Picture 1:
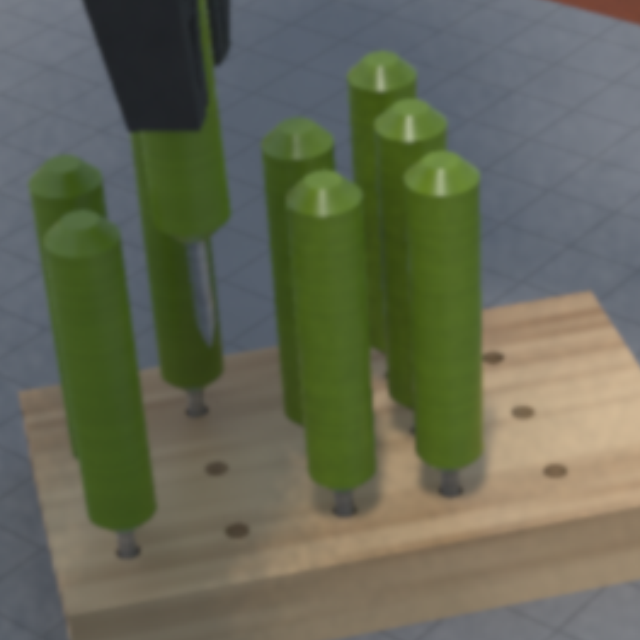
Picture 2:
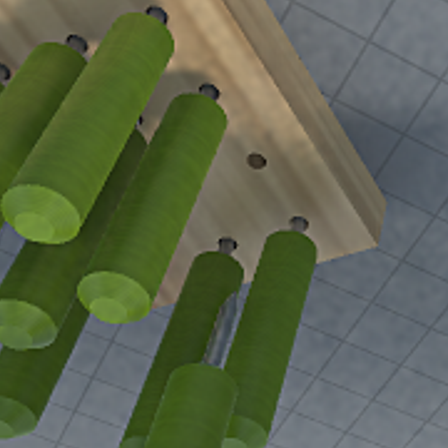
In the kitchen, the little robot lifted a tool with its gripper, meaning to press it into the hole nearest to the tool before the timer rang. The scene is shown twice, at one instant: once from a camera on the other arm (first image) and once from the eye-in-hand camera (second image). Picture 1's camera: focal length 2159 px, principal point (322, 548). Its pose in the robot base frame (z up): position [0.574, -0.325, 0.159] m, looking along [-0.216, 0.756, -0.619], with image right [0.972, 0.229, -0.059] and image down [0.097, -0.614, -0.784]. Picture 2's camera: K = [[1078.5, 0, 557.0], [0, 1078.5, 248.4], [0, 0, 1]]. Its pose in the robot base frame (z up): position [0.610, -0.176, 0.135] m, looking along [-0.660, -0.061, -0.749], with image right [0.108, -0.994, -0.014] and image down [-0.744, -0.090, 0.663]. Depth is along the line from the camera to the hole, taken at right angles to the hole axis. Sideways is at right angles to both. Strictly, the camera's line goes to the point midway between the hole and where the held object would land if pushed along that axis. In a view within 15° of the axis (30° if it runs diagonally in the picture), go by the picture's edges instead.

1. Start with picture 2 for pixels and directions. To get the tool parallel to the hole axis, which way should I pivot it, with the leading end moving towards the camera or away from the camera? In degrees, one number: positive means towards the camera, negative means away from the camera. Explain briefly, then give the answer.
If it were straight, the tool would be seen about 47° from end-on
It's seen about 48° from end-on
Its tail end leans 48 - 47 = 1° away from the camera, so its leading end points towards the camera
Answer: -1
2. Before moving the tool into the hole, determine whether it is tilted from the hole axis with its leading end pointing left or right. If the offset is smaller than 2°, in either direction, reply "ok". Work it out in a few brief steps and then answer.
Leading end at (234, 291)
20 mm back along its center line: (192, 418)
If it were straight, that would be at (192, 415)
The difference has a component of 1.7 px right
At about 9.27 px/mm, that's 1.7 / 9.27 = 0.2 mm
Its tail end leans asin(0.2 / 20) = 1° that way, so its leading end points left
Answer: ok
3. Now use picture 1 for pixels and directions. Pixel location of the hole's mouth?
(237, 530)
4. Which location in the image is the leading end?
(209, 345)
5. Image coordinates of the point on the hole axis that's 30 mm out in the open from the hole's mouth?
(213, 304)
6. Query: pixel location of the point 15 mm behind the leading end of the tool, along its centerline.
(192, 219)
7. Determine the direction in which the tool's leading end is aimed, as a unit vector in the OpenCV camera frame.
[0.08, 0.78, 0.62]
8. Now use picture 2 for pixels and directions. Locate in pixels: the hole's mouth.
(256, 161)
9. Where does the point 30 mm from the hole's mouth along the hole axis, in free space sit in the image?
(202, 307)
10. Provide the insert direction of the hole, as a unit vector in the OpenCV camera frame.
[0.01, -0.66, 0.75]
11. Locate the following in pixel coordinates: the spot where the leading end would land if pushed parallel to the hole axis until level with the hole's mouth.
(279, 162)
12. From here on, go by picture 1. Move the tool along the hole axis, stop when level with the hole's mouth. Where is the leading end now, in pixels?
(232, 549)
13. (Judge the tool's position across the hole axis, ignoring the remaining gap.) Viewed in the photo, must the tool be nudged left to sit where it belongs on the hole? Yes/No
No
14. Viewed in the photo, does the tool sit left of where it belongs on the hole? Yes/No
Yes
